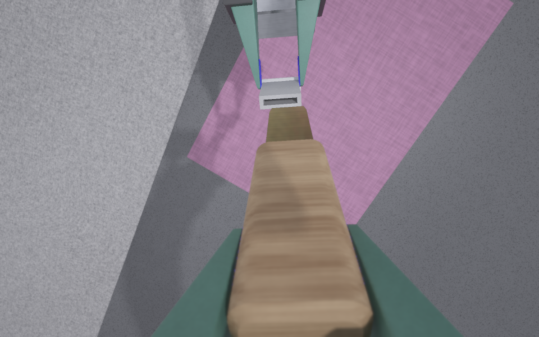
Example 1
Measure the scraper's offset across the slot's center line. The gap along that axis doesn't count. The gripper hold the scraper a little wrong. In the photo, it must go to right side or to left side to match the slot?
Left side
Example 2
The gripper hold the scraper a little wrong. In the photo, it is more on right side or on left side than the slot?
Right side
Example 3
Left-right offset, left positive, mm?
-3.9 mm
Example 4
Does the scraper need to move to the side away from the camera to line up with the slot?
Yes
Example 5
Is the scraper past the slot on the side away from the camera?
No
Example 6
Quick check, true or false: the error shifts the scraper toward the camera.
True
